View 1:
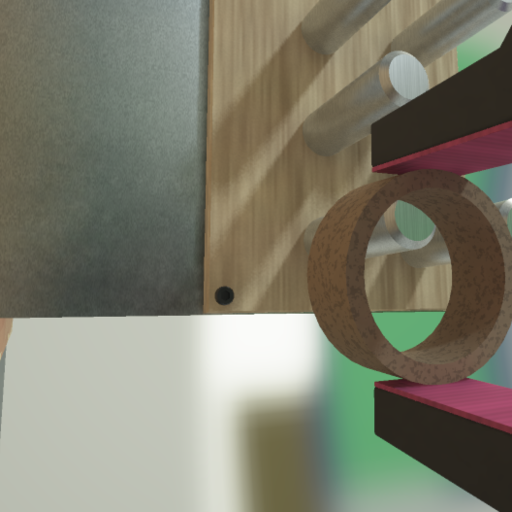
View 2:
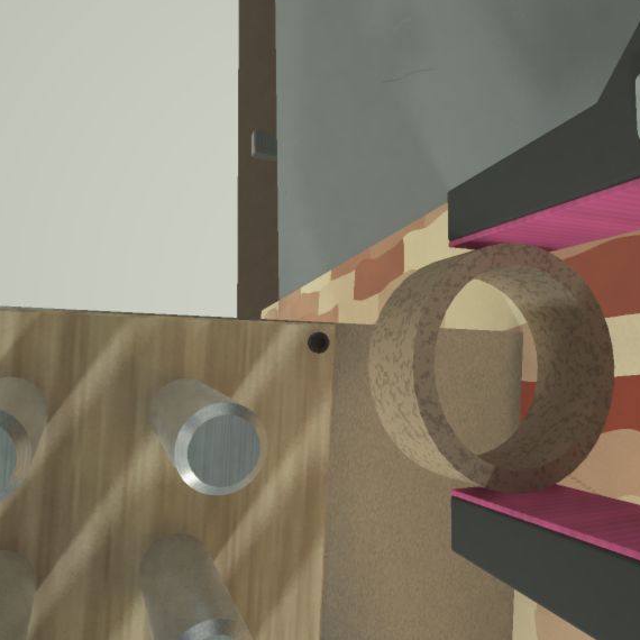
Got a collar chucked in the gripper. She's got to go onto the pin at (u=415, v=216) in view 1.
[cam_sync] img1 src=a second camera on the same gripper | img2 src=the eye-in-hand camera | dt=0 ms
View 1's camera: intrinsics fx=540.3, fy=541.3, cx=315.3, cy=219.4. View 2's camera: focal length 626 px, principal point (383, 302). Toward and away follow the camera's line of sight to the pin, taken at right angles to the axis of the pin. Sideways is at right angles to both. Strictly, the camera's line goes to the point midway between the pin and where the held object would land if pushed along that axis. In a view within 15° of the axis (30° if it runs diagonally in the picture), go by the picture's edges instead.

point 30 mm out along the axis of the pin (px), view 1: (497, 193)
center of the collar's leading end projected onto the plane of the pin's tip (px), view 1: (313, 284)
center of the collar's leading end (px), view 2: (466, 365)
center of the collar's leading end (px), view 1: (391, 274)
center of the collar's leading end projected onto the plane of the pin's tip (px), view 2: (379, 354)
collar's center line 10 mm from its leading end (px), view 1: (424, 274)

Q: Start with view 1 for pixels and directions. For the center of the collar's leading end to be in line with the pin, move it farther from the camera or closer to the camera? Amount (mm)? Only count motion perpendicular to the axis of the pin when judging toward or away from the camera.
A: 34 mm farther

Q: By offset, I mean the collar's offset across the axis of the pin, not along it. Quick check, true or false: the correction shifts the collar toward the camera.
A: False
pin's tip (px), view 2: (224, 450)
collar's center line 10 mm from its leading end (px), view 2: (505, 365)

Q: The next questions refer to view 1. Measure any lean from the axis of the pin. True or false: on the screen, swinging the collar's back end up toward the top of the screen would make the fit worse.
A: False

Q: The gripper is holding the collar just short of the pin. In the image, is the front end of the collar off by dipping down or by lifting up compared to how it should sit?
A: up

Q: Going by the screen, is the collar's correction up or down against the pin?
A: The correction is up on the screen.

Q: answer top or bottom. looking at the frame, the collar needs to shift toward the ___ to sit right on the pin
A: top
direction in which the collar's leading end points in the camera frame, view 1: [-0.43, 0.09, 0.90]
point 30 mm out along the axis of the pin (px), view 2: (267, 491)

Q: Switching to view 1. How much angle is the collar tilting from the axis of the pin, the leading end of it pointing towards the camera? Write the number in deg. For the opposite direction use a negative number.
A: -1.2

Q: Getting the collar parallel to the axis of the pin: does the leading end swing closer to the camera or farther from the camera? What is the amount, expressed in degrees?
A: 1.2° closer
